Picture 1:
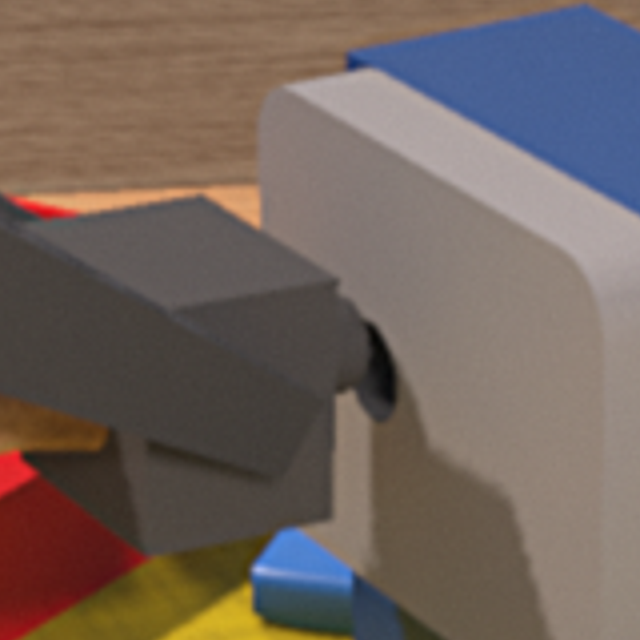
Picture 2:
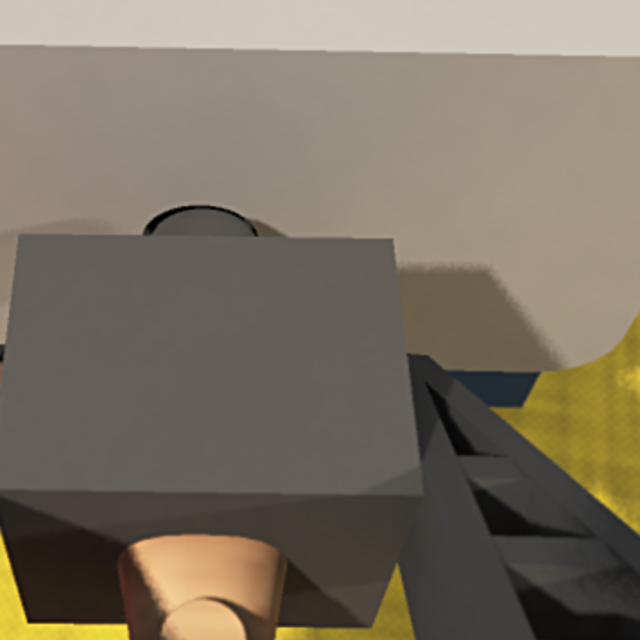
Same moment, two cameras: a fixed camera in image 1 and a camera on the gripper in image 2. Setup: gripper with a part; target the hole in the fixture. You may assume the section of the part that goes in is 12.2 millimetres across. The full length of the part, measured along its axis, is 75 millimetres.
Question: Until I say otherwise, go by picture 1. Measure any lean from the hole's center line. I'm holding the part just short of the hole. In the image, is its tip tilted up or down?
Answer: Down
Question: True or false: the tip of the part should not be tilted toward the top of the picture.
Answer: False
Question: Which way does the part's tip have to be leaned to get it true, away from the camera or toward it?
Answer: Toward
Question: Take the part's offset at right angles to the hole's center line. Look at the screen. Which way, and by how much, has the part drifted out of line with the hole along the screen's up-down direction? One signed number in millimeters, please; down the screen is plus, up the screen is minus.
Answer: -4 mm
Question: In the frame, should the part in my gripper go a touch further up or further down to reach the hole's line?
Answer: down
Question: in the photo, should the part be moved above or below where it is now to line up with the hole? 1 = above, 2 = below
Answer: 2
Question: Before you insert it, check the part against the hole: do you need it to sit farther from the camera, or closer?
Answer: Farther
